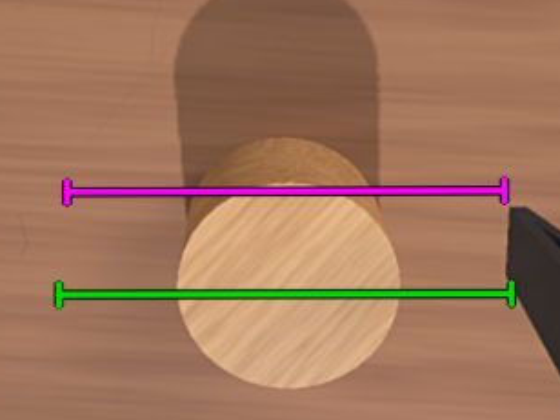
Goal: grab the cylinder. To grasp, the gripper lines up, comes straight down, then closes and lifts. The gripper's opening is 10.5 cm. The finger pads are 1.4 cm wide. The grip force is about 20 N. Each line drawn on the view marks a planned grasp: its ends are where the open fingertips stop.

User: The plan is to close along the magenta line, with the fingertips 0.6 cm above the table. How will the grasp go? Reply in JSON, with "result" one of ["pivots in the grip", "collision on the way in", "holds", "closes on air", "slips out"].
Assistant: {"result": "holds"}
